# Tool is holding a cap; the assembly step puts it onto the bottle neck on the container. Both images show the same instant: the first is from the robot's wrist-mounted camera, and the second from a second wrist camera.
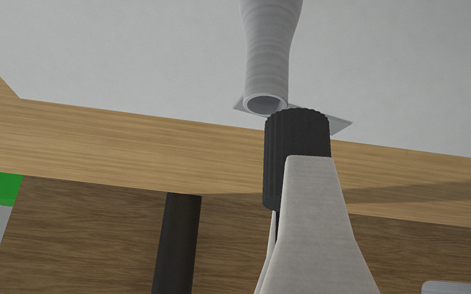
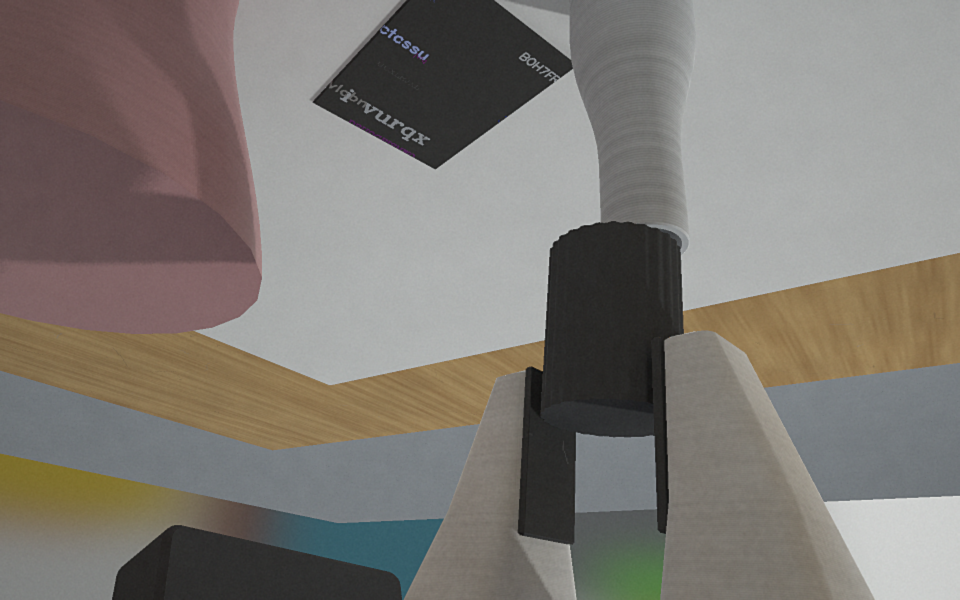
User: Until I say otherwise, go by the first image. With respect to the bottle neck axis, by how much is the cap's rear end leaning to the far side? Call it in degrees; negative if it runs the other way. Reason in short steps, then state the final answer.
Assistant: If it were straight, the cap would be seen about 63° from end-on
It's seen about 60° from end-on
Its rear end leans 63 - 60 = 3° to the near side, so its leading end points to the far side
Answer: -3
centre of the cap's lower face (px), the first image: [296, 124]
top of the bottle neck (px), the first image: [265, 105]
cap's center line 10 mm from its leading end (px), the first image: [296, 151]
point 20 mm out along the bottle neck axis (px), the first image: [262, 160]
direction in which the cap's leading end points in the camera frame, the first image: [0.07, -0.90, 0.43]
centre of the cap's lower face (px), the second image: [613, 255]
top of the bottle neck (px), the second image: [645, 247]
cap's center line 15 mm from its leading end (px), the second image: [613, 340]
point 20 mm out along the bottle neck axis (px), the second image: [652, 351]
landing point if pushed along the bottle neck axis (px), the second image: [612, 221]
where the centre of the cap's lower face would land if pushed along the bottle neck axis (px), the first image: [296, 107]

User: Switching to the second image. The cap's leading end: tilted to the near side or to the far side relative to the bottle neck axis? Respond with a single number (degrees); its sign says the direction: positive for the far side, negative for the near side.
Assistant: -1
